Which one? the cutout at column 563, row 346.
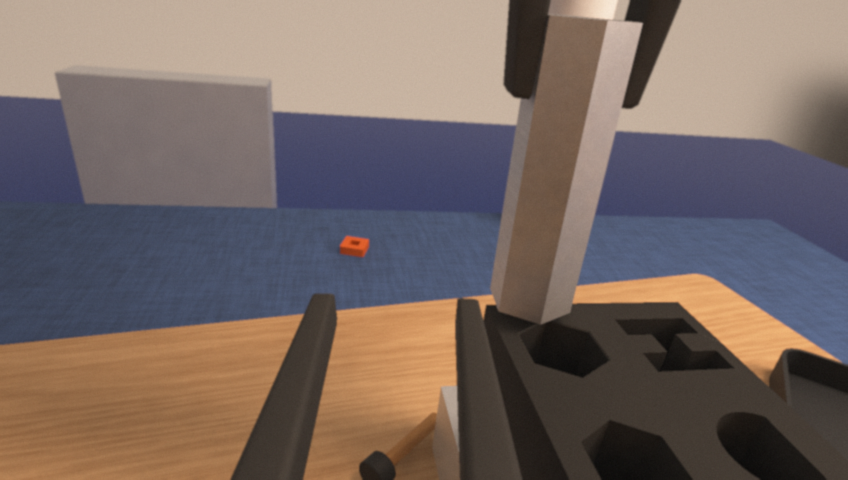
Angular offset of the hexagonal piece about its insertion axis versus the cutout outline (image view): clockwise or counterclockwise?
clockwise
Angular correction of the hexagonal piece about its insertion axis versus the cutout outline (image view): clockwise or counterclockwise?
counterclockwise
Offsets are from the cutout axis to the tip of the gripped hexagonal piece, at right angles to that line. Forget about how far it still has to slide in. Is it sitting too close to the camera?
No
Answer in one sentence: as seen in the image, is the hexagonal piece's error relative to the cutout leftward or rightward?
Its error is leftward.
